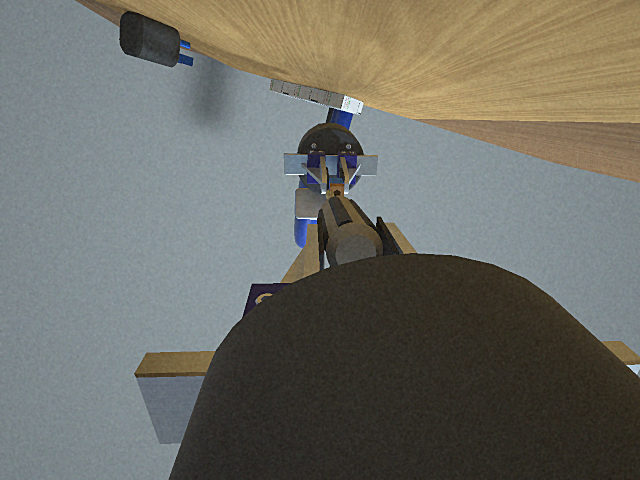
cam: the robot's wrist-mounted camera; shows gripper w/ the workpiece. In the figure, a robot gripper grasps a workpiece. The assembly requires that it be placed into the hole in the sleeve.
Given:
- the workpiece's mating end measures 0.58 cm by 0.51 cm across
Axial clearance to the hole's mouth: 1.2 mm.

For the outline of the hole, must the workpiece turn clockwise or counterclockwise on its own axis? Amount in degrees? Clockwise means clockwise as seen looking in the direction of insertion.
Unclear from this view: somewhere between 25.0 deg clockwise and 8.0 deg counterclockwise. I'd look again from closer, or from another side.
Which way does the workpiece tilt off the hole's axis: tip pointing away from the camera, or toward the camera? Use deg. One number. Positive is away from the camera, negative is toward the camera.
9.9
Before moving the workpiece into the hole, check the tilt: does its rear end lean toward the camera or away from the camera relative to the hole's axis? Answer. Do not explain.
Toward
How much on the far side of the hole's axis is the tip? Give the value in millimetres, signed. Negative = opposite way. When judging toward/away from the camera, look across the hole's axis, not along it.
-2.0
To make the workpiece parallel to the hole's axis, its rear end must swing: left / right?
Left
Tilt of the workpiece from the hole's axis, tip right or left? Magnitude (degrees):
2.7 deg left
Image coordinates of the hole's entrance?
(337, 193)
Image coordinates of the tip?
(328, 193)
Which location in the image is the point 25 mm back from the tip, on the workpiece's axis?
(331, 198)
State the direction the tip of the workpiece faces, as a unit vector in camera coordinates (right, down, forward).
[-0.04, -0.28, 0.96]
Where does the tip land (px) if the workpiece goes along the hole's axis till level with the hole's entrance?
(328, 192)
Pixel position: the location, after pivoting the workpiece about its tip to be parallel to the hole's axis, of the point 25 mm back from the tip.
(330, 204)
